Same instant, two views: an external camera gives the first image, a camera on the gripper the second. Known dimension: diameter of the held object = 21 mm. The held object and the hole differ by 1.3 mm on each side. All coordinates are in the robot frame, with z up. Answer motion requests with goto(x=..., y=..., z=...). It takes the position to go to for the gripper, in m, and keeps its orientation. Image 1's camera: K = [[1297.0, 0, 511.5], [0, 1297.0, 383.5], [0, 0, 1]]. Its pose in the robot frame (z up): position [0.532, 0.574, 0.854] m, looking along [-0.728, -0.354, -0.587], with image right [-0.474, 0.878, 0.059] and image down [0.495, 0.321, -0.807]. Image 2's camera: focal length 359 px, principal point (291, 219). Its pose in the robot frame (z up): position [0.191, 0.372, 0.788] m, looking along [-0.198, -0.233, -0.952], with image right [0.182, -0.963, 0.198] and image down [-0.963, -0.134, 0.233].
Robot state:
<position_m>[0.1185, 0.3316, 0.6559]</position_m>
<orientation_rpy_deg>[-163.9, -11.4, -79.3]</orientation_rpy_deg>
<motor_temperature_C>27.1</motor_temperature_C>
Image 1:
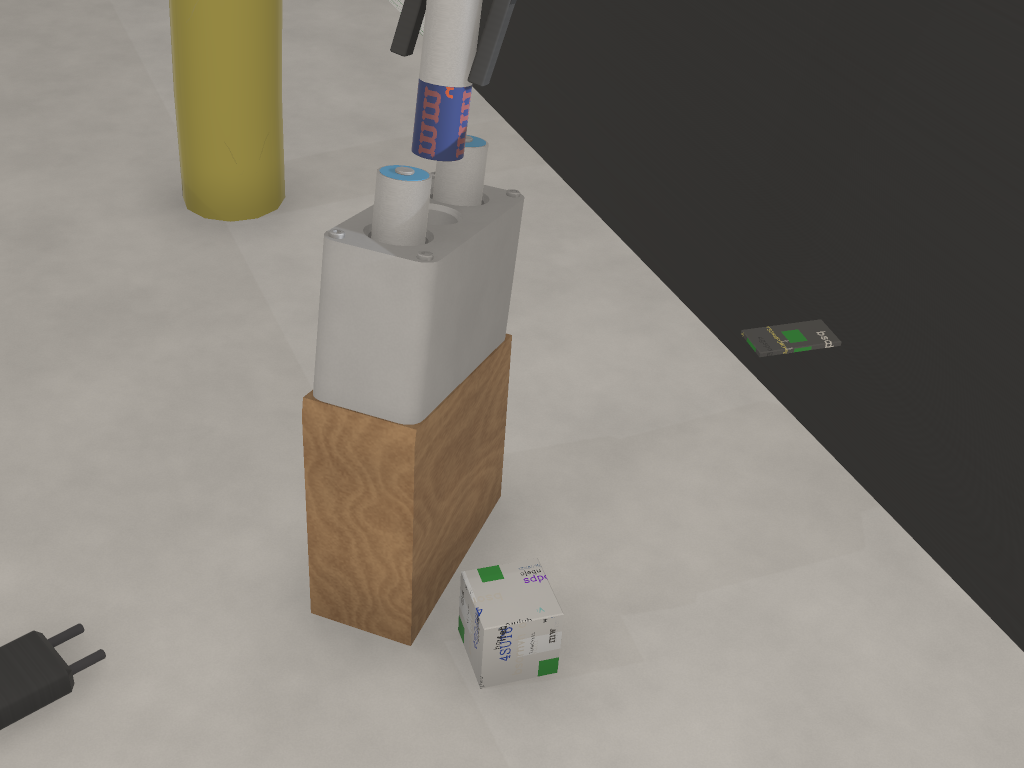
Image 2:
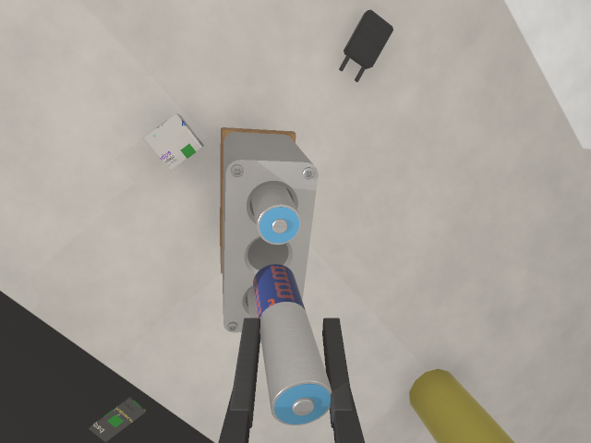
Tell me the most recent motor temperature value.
27.1 C

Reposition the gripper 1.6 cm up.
goto(x=0.1185, y=0.3316, z=0.6719)

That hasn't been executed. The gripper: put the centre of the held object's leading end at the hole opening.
goto(x=0.1236, y=0.3316, z=0.6313)
